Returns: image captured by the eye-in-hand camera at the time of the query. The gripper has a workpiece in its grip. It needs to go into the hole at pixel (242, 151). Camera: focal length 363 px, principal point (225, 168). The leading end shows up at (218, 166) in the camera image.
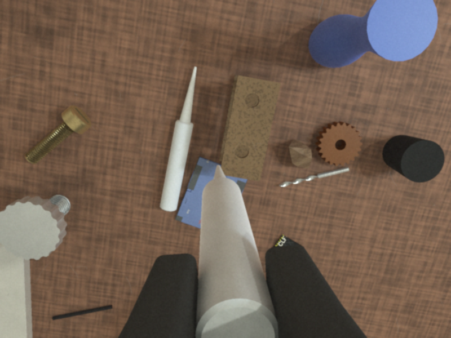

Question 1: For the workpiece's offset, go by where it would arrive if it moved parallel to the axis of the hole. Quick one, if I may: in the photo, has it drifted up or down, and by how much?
Up, 10 mm
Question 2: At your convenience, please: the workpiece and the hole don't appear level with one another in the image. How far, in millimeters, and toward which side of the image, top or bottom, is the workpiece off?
Toward the top, 10 mm
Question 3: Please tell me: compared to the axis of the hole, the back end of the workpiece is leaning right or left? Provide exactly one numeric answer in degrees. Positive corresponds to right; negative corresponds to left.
1
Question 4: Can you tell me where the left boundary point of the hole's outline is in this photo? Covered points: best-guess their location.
(235, 151)
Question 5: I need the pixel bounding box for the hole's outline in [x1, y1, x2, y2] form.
[235, 145, 248, 158]
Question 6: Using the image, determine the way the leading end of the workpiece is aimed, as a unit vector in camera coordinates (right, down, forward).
[-0.05, -0.25, 0.97]
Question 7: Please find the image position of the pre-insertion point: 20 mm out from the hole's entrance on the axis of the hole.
(244, 157)
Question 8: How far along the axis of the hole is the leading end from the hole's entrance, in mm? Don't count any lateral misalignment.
Can't tell exactly from nearly end-on: probably 75 to 104 mm. A look from the side would help.
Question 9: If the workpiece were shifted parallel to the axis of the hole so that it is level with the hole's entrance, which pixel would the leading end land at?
(217, 138)
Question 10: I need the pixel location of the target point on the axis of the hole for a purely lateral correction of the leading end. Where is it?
(253, 185)
